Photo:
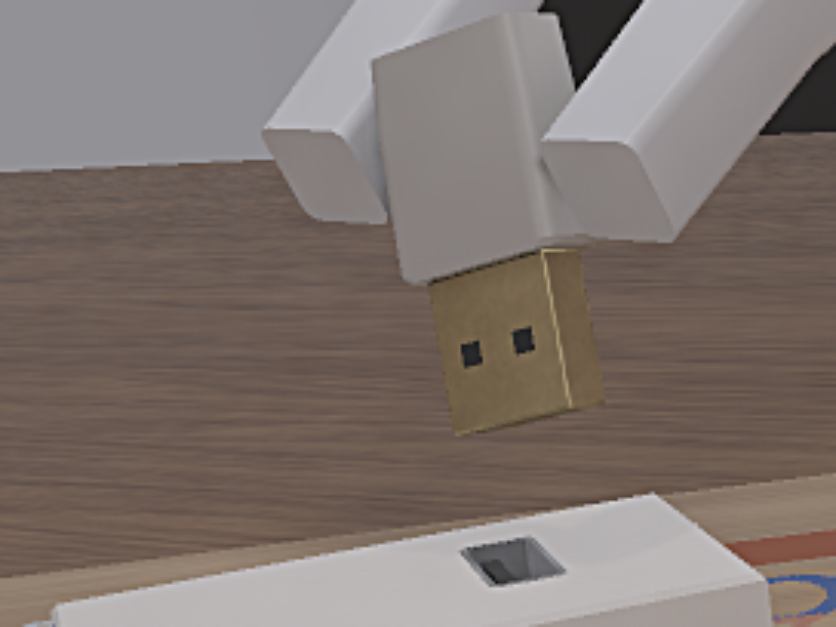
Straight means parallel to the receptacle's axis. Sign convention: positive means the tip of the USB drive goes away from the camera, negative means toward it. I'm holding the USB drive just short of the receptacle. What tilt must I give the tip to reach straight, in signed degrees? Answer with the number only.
15

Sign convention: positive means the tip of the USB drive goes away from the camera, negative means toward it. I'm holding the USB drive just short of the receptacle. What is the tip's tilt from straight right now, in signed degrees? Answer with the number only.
-15

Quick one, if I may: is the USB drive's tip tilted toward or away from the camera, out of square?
Toward

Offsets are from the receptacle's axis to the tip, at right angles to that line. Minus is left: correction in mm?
-3 mm

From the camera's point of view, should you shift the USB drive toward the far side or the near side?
The near side

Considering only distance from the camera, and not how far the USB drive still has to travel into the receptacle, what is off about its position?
It is too far from the camera

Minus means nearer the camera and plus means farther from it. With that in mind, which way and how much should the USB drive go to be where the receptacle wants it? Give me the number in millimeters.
-2 mm

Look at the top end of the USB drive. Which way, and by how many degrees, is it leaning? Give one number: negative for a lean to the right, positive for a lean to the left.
+2°

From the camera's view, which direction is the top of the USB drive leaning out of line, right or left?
Left
